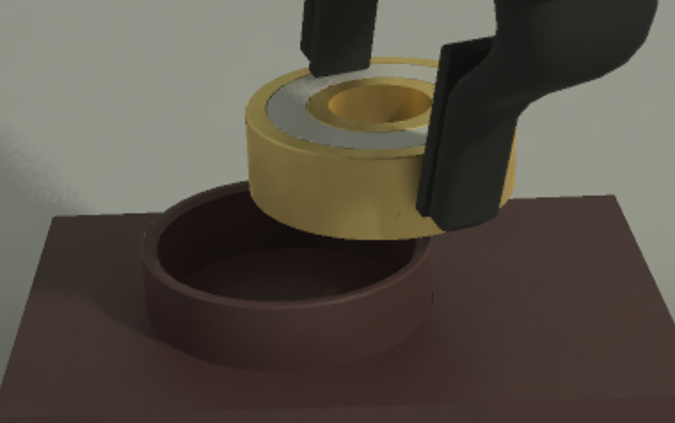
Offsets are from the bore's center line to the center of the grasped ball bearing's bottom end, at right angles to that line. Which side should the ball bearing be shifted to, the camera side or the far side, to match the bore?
The far side, 1.4 mm.

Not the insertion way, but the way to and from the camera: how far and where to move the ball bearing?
1.4 mm farther from the camera

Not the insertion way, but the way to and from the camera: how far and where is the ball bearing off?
1.4 mm too close to the camera

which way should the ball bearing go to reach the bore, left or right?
left

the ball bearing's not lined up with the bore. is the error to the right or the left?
to the right
